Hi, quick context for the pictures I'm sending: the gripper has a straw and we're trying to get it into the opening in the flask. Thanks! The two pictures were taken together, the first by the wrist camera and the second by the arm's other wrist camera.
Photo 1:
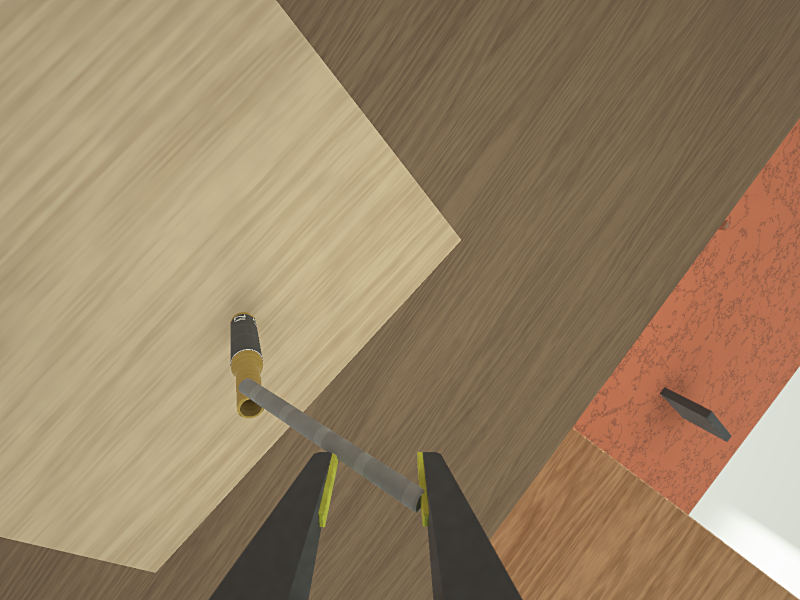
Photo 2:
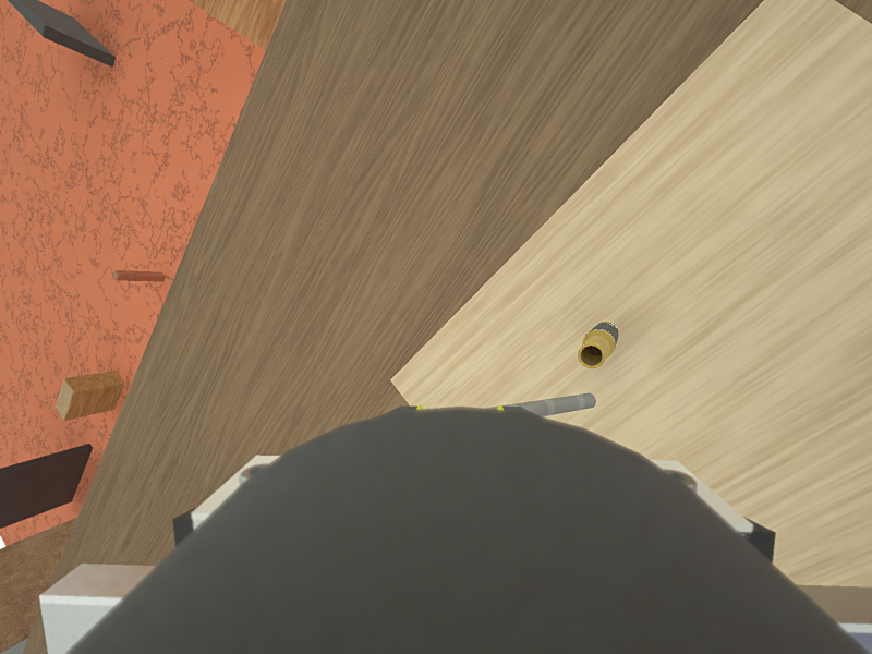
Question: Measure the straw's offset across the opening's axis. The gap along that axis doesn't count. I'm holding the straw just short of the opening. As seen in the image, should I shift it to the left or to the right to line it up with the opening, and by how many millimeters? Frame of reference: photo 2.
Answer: To the left, 1 mm
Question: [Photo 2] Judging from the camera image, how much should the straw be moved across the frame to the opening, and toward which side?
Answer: 1 mm toward the left
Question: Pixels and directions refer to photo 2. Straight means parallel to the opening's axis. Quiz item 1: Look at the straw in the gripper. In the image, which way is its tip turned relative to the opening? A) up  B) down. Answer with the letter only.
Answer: B
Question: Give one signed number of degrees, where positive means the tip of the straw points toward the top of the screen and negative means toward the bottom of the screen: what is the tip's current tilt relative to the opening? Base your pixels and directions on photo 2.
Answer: -2.9
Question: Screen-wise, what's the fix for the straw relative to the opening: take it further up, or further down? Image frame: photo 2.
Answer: Take it further up on the screen.
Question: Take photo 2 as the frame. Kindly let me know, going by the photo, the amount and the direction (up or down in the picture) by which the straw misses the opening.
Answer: Down, 17 mm
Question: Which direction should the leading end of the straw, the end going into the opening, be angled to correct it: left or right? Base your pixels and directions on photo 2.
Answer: left
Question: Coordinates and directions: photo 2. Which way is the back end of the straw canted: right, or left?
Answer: It's canted left.
